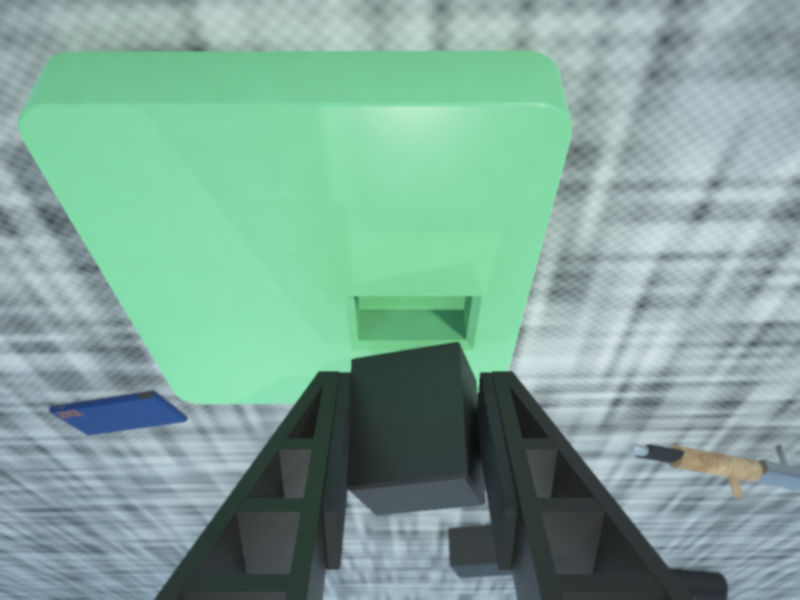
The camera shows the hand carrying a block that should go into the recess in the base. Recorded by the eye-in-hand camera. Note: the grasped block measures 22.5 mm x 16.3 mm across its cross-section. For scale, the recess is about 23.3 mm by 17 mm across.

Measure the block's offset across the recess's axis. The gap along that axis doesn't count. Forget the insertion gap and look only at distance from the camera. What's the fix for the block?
Move it toward the camera.
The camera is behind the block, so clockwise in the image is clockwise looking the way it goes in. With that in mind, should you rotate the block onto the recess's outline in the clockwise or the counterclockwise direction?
Rotate it in the clockwise direction.
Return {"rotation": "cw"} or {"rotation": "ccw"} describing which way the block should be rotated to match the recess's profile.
{"rotation": "cw"}
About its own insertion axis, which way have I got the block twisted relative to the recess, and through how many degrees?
Counterclockwise, through 17 degrees.
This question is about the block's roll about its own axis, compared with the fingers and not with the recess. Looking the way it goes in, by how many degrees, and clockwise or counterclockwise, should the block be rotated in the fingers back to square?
It should be rotated 17° clockwise back to square.
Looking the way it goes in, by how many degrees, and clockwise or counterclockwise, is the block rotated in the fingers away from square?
It's rotated 17° counterclockwise away from square.
